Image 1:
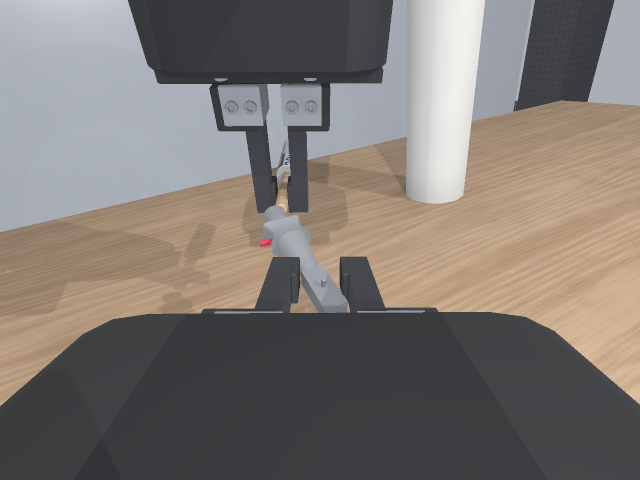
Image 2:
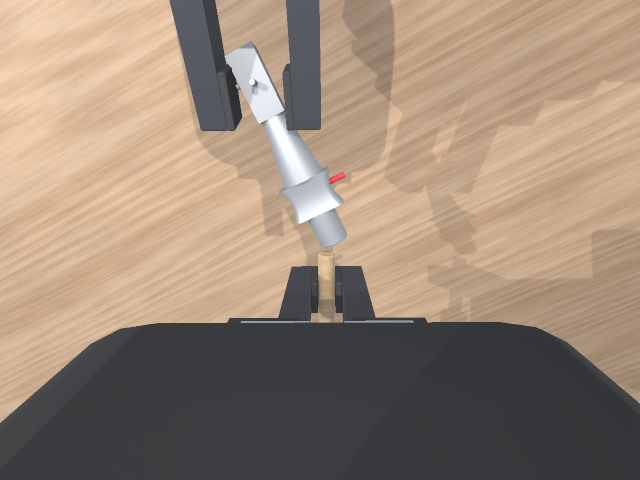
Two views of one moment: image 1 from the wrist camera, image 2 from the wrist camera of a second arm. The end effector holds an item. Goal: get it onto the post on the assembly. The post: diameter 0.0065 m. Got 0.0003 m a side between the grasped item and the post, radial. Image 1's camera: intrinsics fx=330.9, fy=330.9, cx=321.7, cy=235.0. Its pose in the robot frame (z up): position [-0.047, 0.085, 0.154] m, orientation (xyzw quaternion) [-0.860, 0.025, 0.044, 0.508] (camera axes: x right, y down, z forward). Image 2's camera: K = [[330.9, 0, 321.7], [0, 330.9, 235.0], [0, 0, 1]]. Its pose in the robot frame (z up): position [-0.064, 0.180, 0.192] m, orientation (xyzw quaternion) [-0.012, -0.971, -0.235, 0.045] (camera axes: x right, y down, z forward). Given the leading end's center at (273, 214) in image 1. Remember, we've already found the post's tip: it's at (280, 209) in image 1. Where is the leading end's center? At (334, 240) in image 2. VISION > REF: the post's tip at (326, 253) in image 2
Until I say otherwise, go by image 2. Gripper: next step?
Tilt the item's back end 25.2° right and 3.8° closer to the camera, pivoting on its leading end. Move the item 0.0030 m left and 0.0006 m farther from the camera. Then guide it straight on.
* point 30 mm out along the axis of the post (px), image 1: (274, 243)
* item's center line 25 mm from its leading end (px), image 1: (291, 242)
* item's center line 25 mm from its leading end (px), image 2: (303, 178)
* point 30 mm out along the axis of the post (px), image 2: (325, 173)
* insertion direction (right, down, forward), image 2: [0.01, 0.93, 0.37]
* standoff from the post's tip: 0.0055 m
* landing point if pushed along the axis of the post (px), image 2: (334, 254)
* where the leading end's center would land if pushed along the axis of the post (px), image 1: (274, 208)

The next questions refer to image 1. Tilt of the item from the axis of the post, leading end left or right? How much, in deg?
25.3° left

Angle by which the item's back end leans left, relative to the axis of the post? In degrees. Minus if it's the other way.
-25.3

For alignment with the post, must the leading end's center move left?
no
